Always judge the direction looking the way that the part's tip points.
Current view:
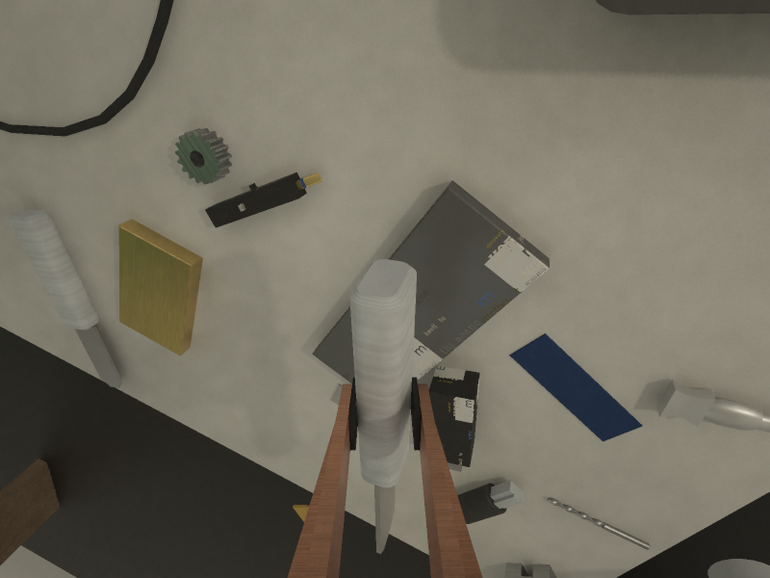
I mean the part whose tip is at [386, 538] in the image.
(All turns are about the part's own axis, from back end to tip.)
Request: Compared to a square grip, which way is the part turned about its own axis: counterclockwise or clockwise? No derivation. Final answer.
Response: Clockwise
